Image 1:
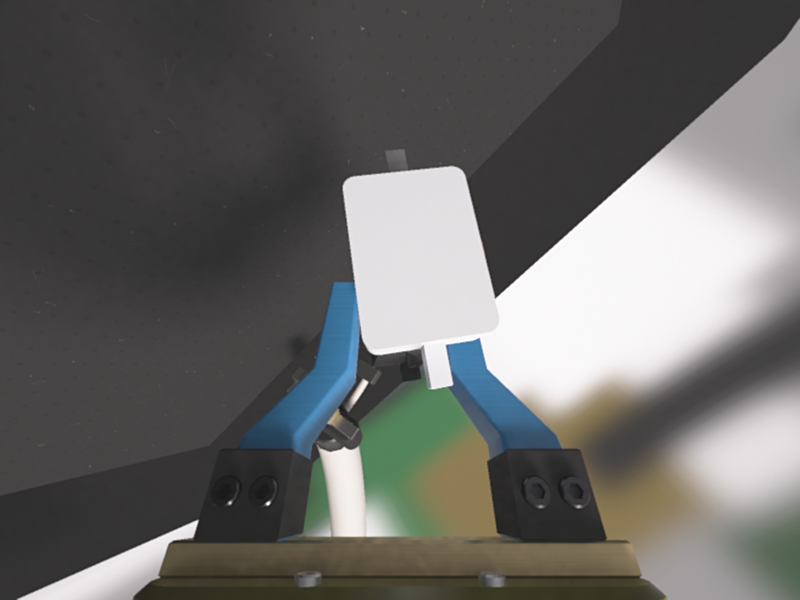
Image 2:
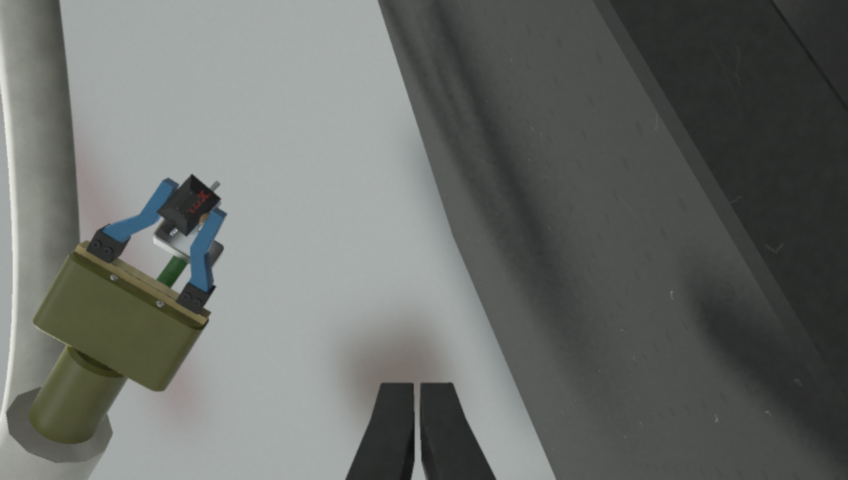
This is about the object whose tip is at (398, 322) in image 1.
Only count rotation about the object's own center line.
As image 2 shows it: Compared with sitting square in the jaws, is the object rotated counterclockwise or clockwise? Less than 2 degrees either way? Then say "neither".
clockwise
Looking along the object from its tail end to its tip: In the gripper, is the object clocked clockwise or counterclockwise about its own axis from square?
counterclockwise
